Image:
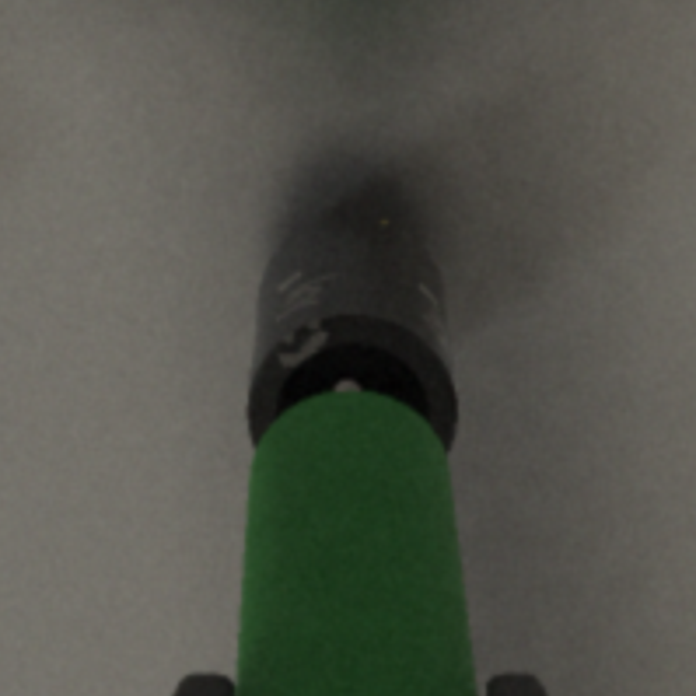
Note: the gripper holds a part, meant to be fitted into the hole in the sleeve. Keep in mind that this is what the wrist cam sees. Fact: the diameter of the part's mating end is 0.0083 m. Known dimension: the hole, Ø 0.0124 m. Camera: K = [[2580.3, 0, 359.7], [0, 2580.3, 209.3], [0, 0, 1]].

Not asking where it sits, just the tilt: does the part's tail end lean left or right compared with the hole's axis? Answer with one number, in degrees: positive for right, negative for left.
1

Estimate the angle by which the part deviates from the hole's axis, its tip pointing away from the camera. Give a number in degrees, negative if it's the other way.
0

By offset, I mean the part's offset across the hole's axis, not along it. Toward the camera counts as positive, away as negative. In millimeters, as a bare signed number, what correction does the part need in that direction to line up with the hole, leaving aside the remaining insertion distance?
-10.0

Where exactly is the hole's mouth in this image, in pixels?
(352, 415)

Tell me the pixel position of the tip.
(347, 391)

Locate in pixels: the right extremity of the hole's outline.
(429, 415)

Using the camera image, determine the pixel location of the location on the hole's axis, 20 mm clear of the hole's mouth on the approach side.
(353, 517)

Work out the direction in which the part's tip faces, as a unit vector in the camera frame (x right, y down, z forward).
[-0.02, -0.29, 0.96]

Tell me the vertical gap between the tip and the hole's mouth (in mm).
20.5

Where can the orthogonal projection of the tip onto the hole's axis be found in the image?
(353, 520)

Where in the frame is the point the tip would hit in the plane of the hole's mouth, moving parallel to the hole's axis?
(346, 298)

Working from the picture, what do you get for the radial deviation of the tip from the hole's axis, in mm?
10.0
